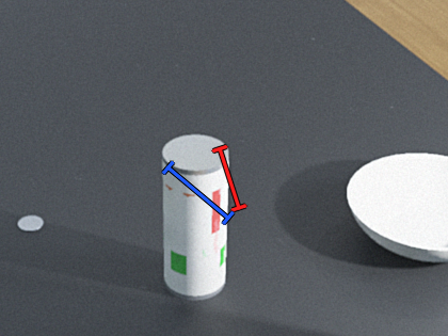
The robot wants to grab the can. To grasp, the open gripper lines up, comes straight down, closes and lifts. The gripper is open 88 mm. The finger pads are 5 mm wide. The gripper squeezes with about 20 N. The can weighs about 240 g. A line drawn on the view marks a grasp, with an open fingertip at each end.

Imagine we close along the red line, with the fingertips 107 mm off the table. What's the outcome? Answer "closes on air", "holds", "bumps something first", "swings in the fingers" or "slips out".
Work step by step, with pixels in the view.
Open fingertips: (219, 148) and (238, 207)
Way in: clear.
The fingers overlap it by 27 mm from their tips.
They meet a corner or a slope.
That's too steep for friction to hold.
Answer: slips out
